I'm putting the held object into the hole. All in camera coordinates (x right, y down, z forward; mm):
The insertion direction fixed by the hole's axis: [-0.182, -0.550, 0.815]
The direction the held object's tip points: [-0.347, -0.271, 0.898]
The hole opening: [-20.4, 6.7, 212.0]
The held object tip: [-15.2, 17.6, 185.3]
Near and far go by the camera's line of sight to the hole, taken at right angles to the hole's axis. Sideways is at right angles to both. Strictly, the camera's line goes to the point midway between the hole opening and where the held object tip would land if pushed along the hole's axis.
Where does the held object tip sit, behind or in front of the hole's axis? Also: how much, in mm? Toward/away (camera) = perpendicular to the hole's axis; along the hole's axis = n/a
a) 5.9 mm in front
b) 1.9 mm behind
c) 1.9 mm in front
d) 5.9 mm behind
a
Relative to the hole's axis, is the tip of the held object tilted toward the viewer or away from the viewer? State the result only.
away
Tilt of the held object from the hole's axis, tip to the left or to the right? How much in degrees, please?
left, 12 degrees
